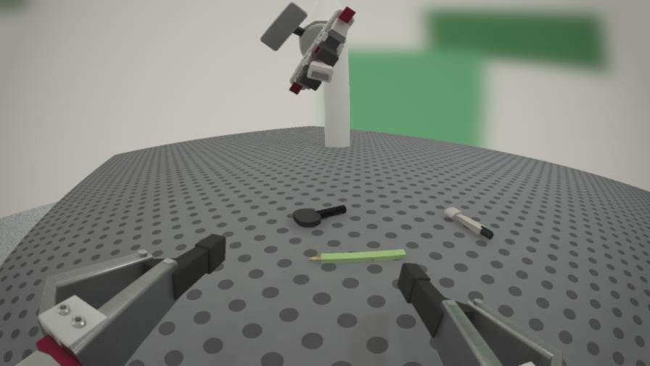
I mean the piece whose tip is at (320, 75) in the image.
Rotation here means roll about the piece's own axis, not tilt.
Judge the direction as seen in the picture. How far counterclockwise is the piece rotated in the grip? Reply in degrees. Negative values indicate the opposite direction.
+19
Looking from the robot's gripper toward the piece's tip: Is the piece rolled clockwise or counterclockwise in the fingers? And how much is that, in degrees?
19° clockwise
